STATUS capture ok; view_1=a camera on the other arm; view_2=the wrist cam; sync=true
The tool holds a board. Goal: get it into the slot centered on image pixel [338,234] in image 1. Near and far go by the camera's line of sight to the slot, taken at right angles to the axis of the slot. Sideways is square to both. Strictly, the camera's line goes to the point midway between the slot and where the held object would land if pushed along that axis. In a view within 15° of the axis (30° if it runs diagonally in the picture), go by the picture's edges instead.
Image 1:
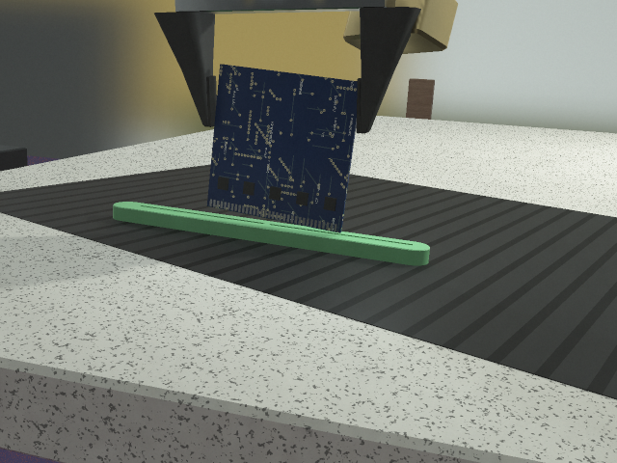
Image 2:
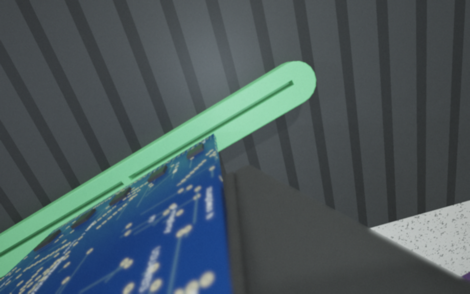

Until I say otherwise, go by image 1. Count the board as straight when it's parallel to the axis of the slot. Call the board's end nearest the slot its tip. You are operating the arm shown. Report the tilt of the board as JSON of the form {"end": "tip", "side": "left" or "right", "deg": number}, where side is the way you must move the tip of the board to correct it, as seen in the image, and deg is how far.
{"end": "tip", "side": "right", "deg": 4}

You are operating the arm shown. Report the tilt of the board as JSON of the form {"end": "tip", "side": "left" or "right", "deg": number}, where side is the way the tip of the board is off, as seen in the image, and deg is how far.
{"end": "tip", "side": "left", "deg": 4}

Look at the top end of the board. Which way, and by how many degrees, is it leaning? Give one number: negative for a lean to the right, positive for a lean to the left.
-4°

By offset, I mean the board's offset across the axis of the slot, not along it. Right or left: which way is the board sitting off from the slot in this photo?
left

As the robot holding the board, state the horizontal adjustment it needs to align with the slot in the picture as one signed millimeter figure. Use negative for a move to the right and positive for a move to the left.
-32 mm

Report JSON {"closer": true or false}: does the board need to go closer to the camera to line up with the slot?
{"closer": true}
